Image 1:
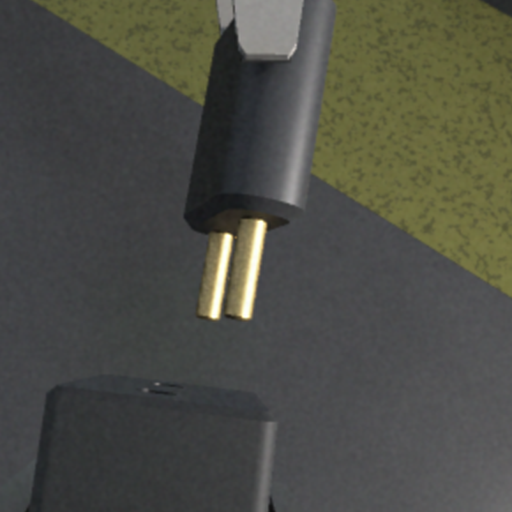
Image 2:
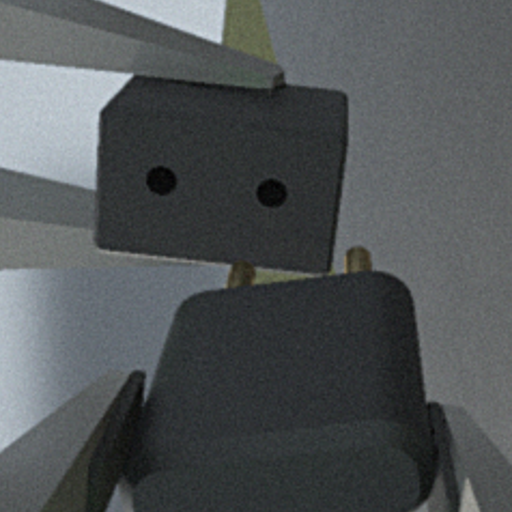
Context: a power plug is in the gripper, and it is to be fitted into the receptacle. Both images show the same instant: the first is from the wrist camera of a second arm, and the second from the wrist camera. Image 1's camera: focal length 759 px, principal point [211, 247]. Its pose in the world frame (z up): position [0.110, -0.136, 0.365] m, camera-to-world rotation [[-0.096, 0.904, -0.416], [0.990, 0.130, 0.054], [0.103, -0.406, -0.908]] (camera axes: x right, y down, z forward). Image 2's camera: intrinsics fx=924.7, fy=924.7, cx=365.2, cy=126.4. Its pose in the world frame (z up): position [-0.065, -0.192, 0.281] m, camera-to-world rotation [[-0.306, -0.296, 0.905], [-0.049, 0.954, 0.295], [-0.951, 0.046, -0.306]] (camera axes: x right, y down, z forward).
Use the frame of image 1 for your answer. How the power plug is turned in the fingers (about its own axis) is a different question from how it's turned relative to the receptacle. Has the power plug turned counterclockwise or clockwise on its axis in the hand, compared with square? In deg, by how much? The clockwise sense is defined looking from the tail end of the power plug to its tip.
counterclockwise, 15 deg
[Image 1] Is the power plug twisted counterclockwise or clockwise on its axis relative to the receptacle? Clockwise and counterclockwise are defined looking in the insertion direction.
counterclockwise
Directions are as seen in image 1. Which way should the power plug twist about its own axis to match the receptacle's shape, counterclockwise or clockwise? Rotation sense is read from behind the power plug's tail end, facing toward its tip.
clockwise
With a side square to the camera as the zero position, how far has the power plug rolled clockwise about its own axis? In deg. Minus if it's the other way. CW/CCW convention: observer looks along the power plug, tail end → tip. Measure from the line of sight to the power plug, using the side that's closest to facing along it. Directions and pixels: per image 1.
-15
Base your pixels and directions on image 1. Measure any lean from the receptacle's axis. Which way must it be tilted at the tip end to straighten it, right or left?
right
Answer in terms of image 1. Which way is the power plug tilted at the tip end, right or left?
Left
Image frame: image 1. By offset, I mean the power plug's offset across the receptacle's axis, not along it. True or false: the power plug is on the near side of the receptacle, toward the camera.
False
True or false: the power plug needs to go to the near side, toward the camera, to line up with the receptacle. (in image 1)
True
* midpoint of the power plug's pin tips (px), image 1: [220, 319]
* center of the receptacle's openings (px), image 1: [161, 388]
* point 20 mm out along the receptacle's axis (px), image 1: [179, 250]
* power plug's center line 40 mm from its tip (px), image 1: [259, 90]
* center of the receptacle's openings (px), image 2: [216, 187]
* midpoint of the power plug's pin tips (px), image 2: [300, 263]
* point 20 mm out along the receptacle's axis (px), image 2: [198, 234]
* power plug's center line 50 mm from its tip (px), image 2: [277, 477]
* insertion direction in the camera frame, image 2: [-0.01, -0.30, 0.96]
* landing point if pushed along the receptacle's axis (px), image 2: [303, 235]
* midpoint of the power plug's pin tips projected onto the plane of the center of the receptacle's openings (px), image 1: [212, 388]
